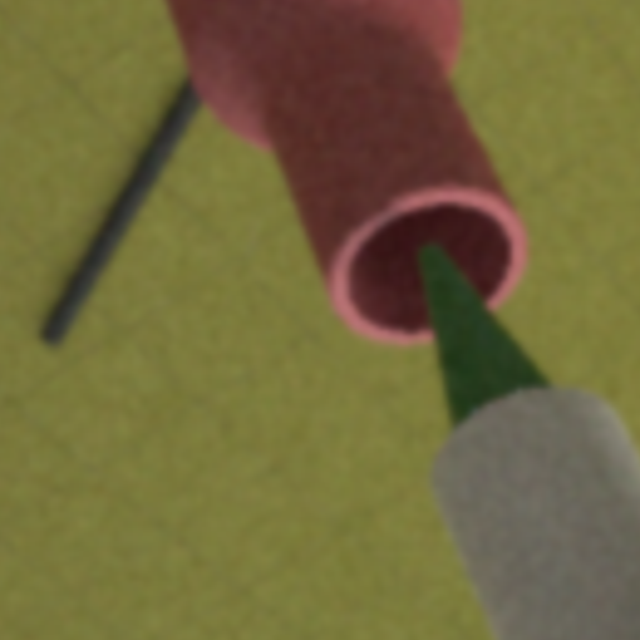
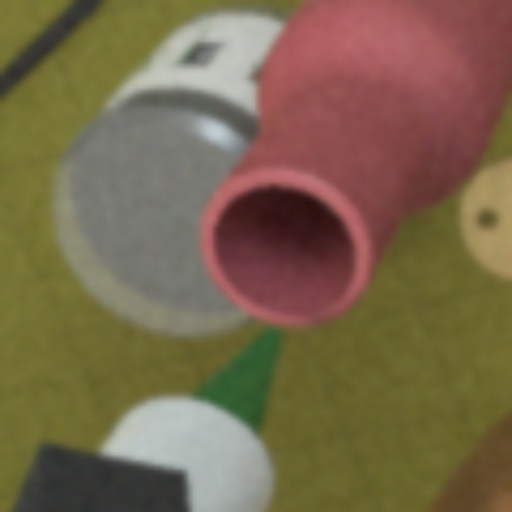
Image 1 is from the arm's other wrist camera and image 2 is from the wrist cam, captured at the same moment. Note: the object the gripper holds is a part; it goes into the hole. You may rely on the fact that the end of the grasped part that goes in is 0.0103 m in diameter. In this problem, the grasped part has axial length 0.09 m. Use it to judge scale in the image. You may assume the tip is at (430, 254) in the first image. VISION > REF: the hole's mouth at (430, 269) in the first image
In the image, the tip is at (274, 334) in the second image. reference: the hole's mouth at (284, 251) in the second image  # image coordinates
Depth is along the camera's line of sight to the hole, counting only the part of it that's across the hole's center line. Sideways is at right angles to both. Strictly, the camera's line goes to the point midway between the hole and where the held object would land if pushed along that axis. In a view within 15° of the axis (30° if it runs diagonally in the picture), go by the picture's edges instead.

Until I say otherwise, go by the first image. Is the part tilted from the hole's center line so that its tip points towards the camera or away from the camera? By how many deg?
0°

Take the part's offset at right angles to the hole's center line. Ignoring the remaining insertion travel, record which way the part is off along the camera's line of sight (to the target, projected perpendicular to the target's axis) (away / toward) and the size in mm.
Toward, 6.8 mm

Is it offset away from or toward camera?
Toward

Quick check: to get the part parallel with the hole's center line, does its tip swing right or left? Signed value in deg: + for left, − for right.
0

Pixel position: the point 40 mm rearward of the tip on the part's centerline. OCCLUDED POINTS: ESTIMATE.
(598, 604)

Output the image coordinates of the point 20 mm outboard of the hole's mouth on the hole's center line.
(502, 425)

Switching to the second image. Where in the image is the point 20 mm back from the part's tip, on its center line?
(209, 440)

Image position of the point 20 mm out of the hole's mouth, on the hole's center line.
(221, 349)

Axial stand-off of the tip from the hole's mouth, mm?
5.2 mm

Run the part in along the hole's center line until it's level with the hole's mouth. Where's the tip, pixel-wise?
(289, 309)

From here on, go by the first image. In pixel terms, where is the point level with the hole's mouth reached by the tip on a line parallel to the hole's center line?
(413, 215)

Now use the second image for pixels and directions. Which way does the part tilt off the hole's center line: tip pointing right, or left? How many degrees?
0°
